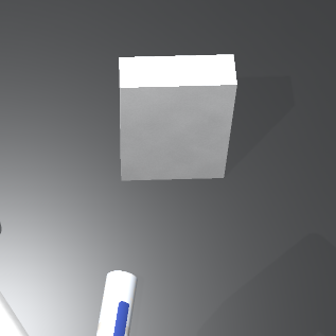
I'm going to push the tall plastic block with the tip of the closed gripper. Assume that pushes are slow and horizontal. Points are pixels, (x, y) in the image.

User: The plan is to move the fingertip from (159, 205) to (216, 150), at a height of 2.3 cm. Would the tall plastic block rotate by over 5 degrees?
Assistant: Yes
